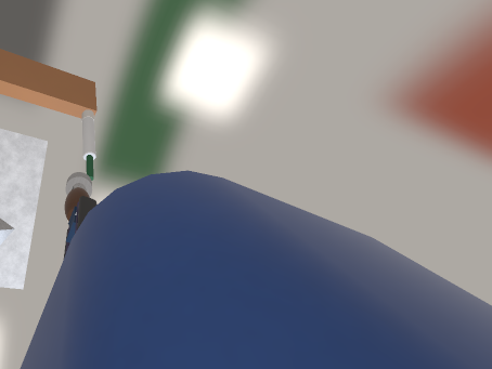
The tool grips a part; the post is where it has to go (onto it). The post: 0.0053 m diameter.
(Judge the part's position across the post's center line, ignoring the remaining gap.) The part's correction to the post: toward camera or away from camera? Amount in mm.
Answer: Away from camera, 11 mm.
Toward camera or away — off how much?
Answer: 11 mm toward the camera.
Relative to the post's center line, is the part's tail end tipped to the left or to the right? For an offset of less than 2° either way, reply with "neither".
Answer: neither
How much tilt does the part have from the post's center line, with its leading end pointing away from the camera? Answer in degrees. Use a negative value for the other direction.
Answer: 33
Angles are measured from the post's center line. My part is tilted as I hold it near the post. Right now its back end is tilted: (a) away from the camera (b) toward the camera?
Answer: b
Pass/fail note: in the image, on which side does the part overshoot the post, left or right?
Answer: Left
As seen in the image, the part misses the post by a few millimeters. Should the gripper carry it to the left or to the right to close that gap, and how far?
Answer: To the right, 8 mm
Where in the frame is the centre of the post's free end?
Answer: [90, 178]
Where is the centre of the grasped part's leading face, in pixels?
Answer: [79, 184]
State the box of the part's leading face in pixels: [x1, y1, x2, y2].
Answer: [66, 171, 92, 196]
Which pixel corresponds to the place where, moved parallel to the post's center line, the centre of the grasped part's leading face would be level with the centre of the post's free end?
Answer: [79, 168]
